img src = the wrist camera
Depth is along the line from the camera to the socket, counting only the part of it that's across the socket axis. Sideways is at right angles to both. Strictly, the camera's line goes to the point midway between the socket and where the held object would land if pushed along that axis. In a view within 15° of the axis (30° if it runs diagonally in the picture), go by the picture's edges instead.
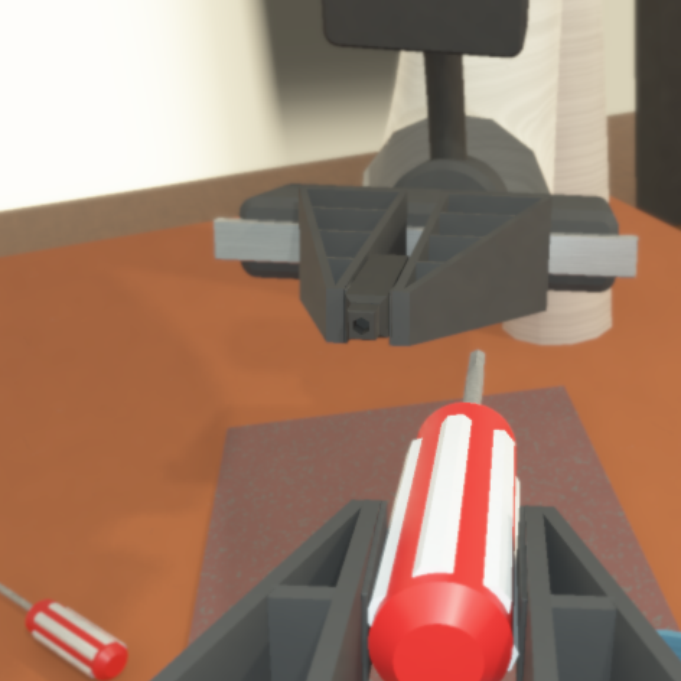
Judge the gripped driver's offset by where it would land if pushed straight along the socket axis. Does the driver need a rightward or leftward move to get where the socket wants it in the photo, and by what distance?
Leftward, 23.9 mm

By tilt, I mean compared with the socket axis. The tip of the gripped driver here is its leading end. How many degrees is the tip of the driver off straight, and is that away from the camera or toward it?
3°, away from the camera

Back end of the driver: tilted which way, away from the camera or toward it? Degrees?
Toward the camera, 3°

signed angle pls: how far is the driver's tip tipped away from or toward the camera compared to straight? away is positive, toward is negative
+3°
